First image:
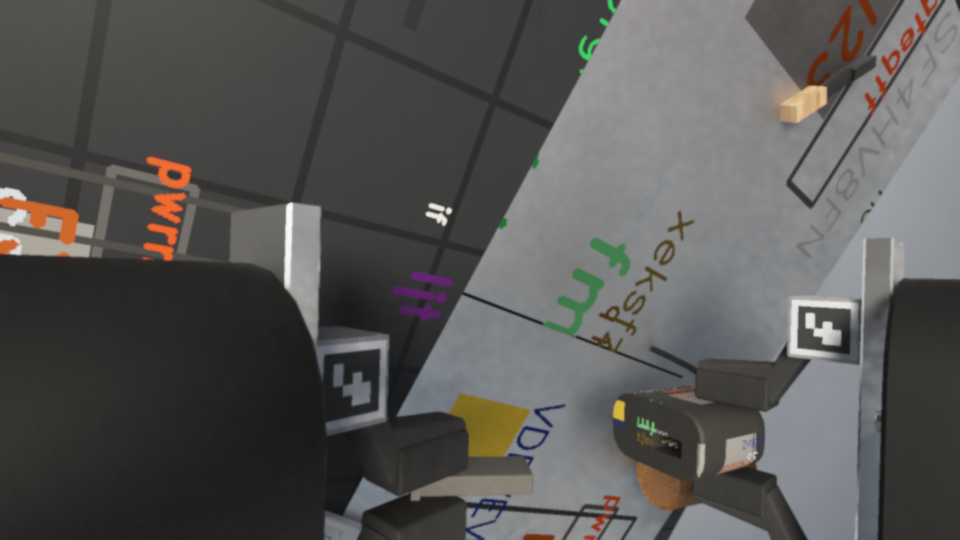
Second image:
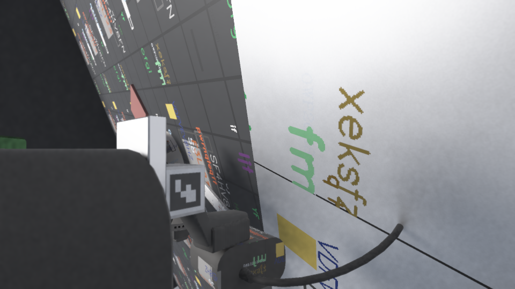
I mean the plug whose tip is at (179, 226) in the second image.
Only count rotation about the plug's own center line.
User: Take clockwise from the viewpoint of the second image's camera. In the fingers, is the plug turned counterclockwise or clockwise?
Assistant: counterclockwise
